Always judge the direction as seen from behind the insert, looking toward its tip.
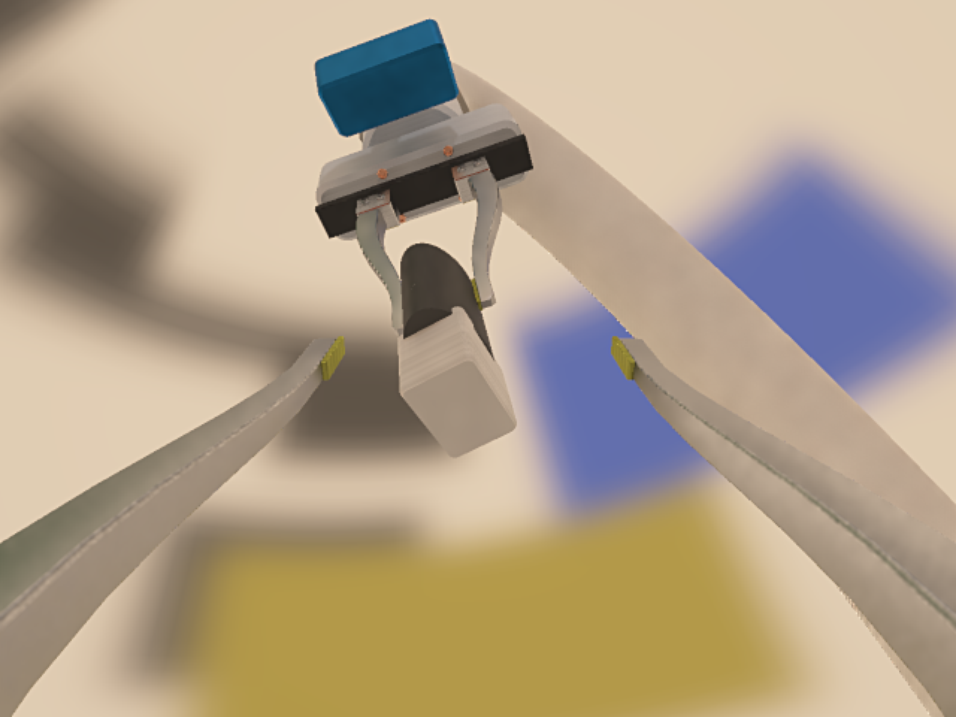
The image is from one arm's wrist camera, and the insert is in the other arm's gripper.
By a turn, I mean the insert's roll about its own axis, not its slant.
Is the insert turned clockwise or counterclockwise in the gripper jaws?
Clockwise
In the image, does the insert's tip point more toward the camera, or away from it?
Toward
